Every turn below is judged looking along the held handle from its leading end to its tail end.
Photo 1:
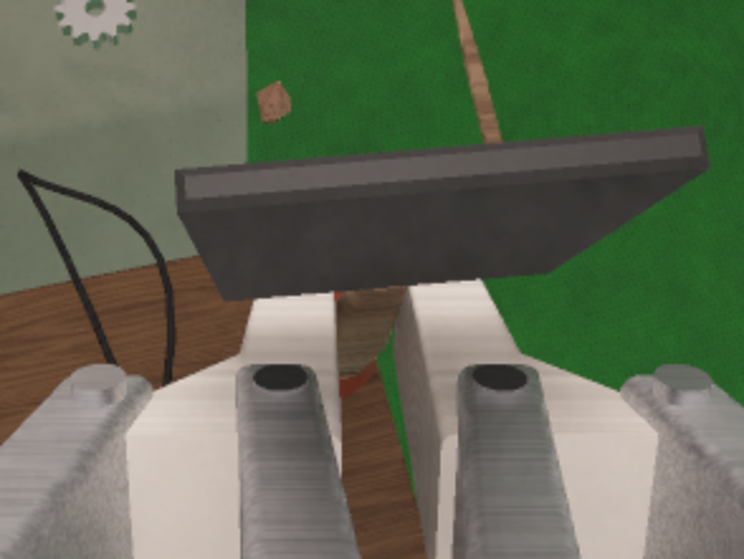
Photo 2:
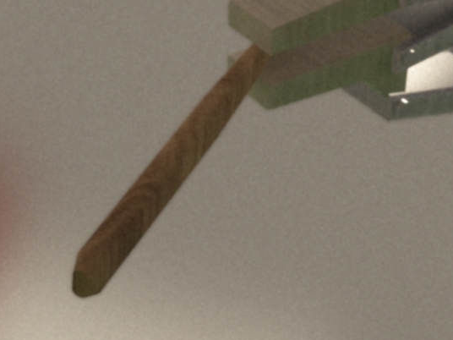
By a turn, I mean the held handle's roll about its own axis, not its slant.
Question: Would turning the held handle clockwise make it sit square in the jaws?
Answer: no
